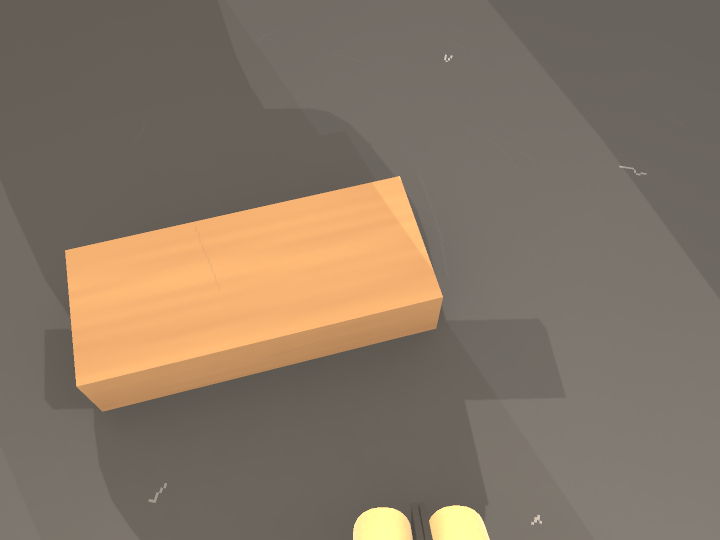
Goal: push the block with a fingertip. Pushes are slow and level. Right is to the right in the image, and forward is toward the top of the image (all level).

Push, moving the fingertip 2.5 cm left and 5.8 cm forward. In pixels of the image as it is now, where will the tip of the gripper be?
(291, 244)

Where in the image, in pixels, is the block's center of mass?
(255, 290)

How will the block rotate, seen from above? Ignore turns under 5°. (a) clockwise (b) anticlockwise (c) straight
b

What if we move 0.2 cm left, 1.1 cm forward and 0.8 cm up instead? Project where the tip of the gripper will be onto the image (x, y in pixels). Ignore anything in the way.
(405, 455)
